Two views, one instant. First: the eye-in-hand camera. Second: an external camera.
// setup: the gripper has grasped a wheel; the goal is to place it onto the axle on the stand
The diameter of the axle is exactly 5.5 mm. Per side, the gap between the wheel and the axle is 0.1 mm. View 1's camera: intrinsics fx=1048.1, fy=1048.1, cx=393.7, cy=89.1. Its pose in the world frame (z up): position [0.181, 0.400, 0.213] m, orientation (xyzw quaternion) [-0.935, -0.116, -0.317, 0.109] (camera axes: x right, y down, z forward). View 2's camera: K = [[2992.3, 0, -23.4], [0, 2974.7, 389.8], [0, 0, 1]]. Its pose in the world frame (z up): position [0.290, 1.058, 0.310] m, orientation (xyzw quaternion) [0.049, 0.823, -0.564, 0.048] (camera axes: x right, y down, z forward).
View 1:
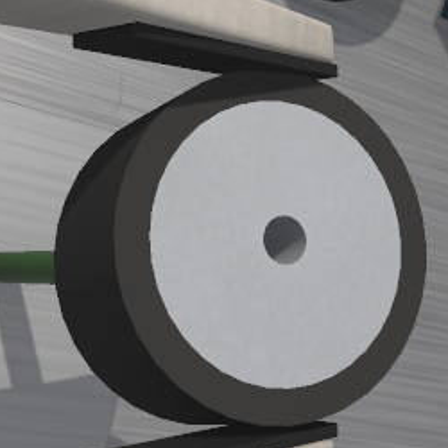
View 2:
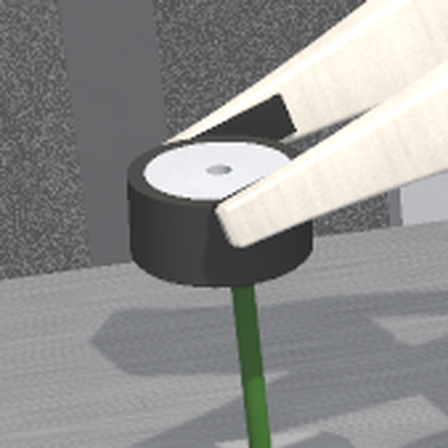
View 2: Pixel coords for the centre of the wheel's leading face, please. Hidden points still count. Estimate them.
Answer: [221, 250]
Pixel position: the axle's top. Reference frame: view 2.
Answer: [242, 284]
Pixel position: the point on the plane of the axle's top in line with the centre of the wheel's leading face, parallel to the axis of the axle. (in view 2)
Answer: [226, 289]
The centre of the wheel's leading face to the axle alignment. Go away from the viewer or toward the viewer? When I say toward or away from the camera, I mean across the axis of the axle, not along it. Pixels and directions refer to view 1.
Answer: Toward
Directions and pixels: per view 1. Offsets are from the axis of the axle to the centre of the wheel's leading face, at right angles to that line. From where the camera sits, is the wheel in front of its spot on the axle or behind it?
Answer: behind
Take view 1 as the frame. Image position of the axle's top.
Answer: [147, 267]
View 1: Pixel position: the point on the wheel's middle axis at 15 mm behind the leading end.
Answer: [264, 245]
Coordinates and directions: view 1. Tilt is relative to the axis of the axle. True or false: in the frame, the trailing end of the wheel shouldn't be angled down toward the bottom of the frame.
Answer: False
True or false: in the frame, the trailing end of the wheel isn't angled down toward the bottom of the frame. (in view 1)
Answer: True
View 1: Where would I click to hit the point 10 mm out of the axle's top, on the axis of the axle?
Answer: [181, 267]
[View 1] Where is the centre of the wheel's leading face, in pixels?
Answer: [208, 259]
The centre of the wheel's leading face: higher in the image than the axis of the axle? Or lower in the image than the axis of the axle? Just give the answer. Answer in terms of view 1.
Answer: Higher
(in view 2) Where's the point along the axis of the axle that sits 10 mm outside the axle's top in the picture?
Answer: [238, 243]
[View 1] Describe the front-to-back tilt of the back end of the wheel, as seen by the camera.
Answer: Leaning toward the camera
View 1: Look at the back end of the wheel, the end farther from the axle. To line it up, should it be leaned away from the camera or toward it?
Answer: Away
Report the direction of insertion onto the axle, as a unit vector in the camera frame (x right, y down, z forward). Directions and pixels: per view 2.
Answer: [0.13, 0.92, 0.36]
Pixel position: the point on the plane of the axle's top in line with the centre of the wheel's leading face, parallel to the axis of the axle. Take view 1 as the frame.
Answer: [176, 260]
